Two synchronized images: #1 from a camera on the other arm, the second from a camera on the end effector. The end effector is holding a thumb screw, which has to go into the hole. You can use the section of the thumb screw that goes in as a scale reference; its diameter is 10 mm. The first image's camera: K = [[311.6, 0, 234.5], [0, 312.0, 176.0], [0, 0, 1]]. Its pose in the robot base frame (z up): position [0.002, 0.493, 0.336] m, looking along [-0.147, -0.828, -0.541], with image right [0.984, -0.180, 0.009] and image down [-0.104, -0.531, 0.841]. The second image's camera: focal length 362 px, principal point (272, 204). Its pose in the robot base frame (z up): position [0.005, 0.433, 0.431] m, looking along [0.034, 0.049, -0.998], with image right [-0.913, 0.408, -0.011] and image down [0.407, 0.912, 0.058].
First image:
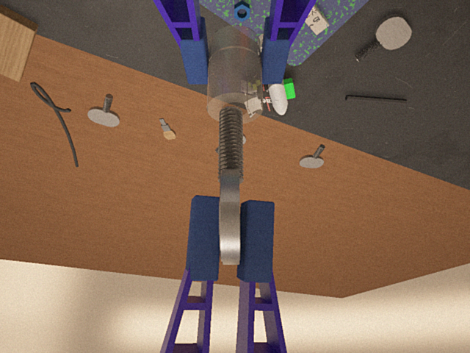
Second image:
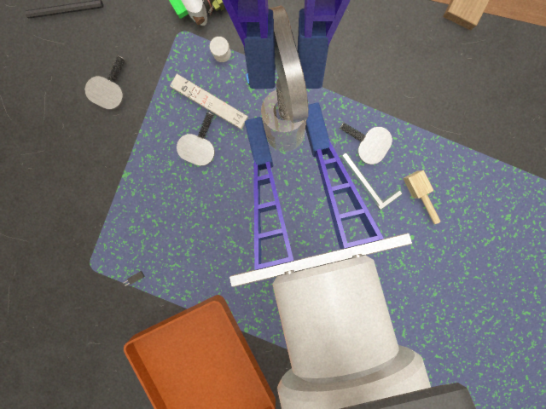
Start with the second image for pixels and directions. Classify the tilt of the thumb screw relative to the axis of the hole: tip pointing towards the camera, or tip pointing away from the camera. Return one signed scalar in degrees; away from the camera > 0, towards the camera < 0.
-0.1
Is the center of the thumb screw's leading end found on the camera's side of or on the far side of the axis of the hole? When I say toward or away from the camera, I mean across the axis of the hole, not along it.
Camera's side
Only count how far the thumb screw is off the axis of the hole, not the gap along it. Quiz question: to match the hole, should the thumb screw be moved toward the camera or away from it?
Away from it
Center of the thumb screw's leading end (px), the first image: (230, 112)
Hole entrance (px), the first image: (234, 109)
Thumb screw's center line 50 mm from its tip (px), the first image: (230, 234)
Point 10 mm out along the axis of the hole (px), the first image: (234, 130)
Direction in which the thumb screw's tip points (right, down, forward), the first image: [0.00, -0.93, 0.36]
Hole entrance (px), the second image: (284, 110)
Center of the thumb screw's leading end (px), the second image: (288, 111)
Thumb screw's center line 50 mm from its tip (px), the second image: (286, 58)
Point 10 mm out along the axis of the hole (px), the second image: (283, 101)
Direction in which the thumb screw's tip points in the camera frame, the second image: [0.05, 0.14, 0.99]
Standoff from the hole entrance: 0.0030 m
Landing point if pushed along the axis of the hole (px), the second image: (288, 114)
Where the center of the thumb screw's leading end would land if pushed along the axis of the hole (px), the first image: (230, 106)
